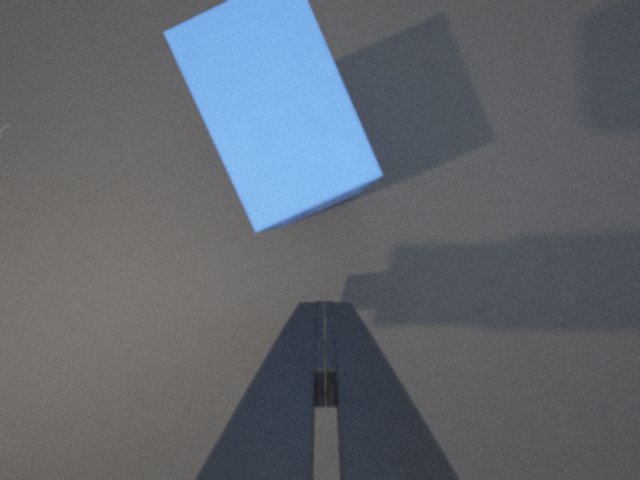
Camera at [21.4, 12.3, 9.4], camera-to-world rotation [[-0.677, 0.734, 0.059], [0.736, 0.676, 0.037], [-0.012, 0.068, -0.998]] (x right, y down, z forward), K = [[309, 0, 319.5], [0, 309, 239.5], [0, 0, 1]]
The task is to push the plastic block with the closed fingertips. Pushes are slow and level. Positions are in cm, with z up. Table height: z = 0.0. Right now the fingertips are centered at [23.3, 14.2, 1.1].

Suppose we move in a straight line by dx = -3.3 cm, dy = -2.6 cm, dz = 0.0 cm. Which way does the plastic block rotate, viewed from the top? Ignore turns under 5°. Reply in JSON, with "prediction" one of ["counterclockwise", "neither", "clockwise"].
{"prediction": "counterclockwise"}

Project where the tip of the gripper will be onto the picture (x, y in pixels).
[339, 161]

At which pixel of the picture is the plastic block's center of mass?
[287, 134]
